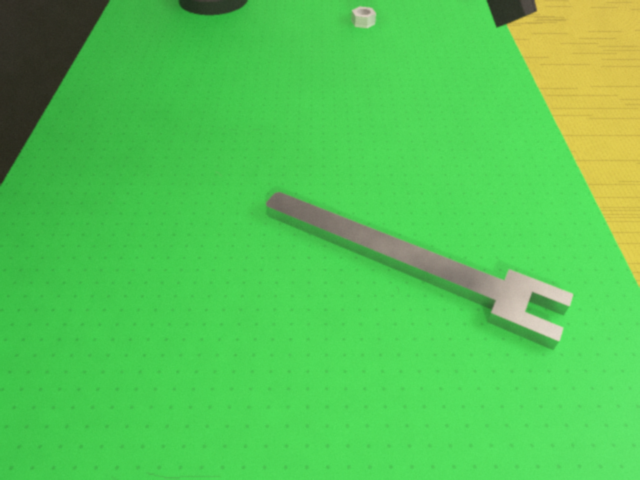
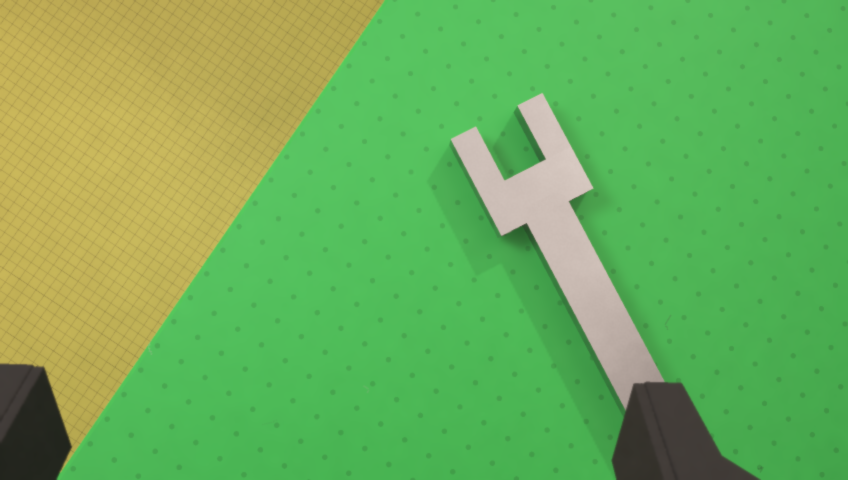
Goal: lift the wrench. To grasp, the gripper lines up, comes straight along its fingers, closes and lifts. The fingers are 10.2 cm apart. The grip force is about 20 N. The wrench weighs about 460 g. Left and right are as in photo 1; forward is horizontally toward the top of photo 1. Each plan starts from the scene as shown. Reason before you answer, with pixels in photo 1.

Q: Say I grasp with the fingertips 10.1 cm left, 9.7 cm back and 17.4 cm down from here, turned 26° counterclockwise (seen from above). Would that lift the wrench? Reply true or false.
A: Open fingertips: (355, 368) and (423, 264)
Their height above the table: 0.0 cm
Way in: a finger hits the wrench at (399, 240).
Answer: false

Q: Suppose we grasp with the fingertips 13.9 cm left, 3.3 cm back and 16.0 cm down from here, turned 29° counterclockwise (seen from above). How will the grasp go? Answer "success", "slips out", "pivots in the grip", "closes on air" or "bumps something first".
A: Open fingertips: (301, 277) and (366, 190)
Their height above the table: 1.5 cm
Way in: clear.
The fingers overlap it by 0.4 cm from their tips.
Width at the pads: 1.9 cm
Once gripped, the pads press on it about 5° from head-on.
Weight: about 460 g
Center of mass: (416, 262)
That's more twist than the pads can resist.
Answer: pivots in the grip

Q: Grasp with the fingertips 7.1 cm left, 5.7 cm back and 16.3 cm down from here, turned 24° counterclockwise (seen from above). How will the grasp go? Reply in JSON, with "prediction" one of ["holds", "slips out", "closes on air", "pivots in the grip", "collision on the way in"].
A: Open fingertips: (396, 305) and (459, 216)
Their height above the table: 1.2 cm
Way in: clear.
The fingers overlap it by 0.9 cm from their tips.
Width at the pads: 2.0 cm
Once gripped, the pads press on it about 5° from head-on.
Weight: about 460 g
Center of mass: (416, 262)
The pads can hold that.
Answer: {"prediction": "holds"}

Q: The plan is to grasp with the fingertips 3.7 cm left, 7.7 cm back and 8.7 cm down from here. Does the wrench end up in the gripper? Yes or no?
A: Open fingertips: (447, 234) and (571, 172)
Their height above the table: 8.7 cm
Way in: clear.
Between the pads: nothing. They close 9.0 cm short of it.
Answer: No

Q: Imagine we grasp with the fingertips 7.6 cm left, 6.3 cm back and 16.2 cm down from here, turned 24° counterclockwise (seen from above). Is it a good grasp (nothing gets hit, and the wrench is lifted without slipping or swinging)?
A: Open fingertips: (389, 313) and (454, 221)
Their height above the table: 1.2 cm
Way in: clear.
The fingers overlap it by 0.8 cm from their tips.
Width at the pads: 2.0 cm
Once gripped, the pads press on it about 5° from head-on.
Weight: about 460 g
Center of mass: (416, 262)
The pads can hold that.
Answer: Yes
